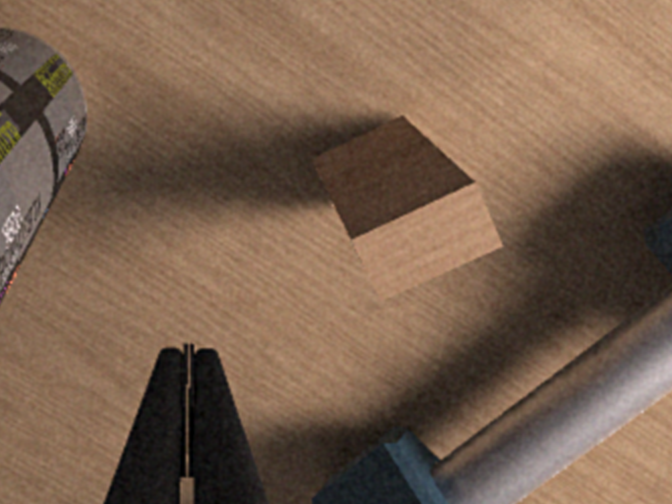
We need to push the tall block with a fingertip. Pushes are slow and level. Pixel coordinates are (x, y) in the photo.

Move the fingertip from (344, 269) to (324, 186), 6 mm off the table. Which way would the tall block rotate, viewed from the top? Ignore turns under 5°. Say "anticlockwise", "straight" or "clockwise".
clockwise

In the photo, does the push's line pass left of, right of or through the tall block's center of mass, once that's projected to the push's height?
Left of it

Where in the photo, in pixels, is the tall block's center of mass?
(393, 196)

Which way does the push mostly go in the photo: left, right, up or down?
up
